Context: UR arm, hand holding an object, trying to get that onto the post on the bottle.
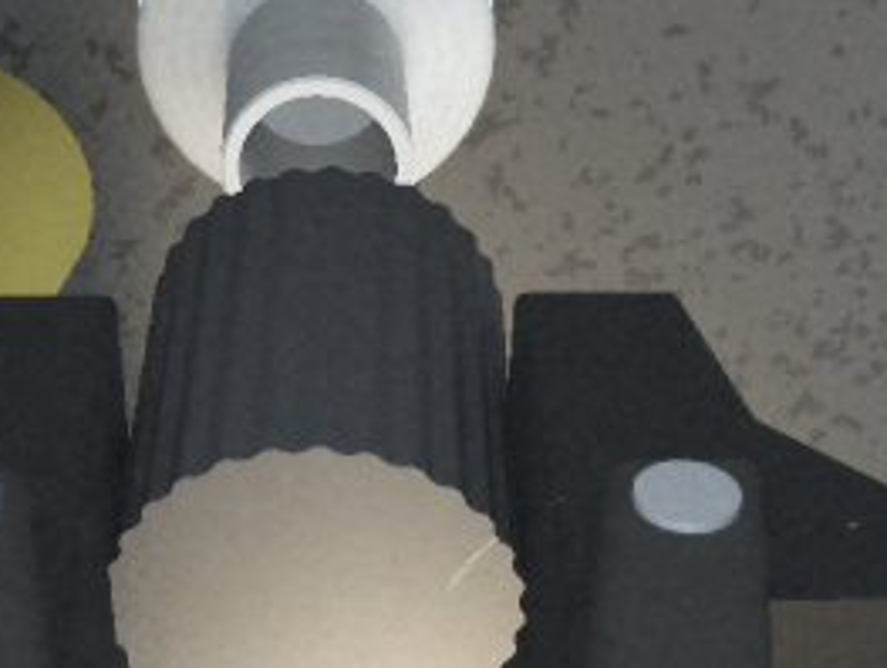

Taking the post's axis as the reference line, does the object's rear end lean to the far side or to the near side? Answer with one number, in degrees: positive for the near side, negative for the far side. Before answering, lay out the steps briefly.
Leading end at (328,321)
20 mm back along its center line: (318,539)
If it were straight, that would be at (333,518)
The difference has a component of 21.9 px to the far side
At about 15.26 px/mm, that's 21.9 / 15.26 = 1.4 mm
Its rear end leans asin(1.4 / 20) = 4° that way, so its leading end points to the near side
Final answer: -4

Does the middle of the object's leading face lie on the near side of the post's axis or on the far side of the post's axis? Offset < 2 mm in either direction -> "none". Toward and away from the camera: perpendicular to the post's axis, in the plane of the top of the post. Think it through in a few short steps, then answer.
Leading end at (328,321), post at (317,171)
Gap along the axis ≈ 21.5 mm
Pushed straight on, it lands at (325,163)
Its miss has a component of 7.0 px to the near side
Scale that way ≈ 13.28 px/mm
Offset = 7.0 / 13.28 = 0.5 mm
Final answer: none

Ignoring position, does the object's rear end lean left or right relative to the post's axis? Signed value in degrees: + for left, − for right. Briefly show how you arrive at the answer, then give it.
Leading end at (328,321)
20 mm back along its center line: (318,539)
If it were straight, that would be at (333,518)
The difference has a component of 14.6 px left
At about 19.05 px/mm, that's 14.6 / 19.05 = 0.8 mm
Its rear end leans asin(0.8 / 20) = 2° that way, so its leading end points right
Final answer: 2

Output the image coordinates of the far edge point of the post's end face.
(319,258)
